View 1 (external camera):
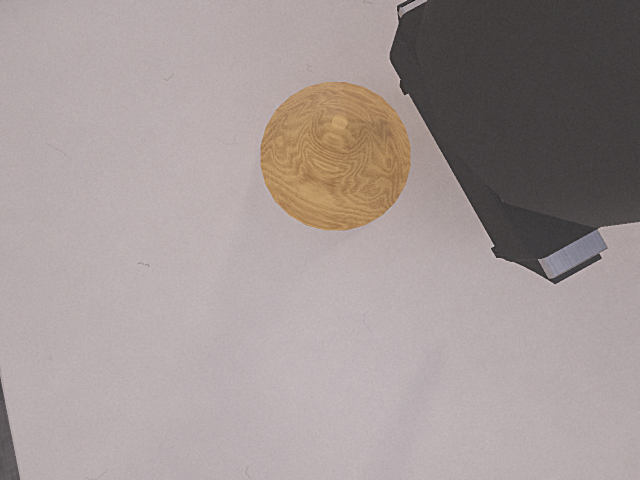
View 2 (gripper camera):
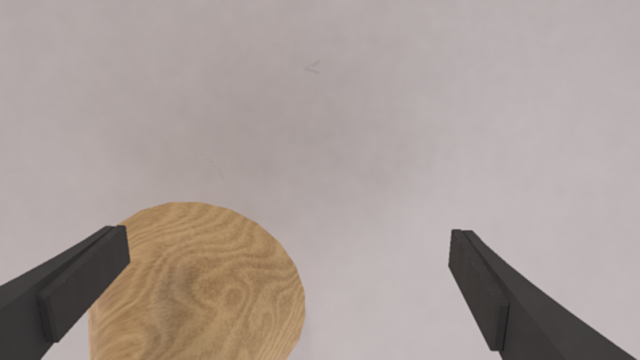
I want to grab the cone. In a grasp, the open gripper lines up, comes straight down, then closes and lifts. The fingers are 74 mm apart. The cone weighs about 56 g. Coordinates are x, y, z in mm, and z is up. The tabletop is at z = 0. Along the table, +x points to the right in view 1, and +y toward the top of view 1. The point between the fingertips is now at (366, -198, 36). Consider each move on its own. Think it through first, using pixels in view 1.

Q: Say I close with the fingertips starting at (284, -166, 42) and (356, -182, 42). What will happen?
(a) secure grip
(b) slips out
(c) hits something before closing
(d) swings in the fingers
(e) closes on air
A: Open fingertips: (260, 88) and (434, 127)
Their height above the table: 42 mm
Way in: clear.
The fingers overlap it by 13 mm from their tips.
They meet a corner or a slope.
That's too steep for friction to hold.
Answer: b

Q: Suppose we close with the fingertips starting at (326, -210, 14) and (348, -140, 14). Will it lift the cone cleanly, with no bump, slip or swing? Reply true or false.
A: Open fingertips: (358, 202) and (406, 51)
Their height above the table: 14 mm
Way in: a finger hits the cone at (350, 198).
Answer: false
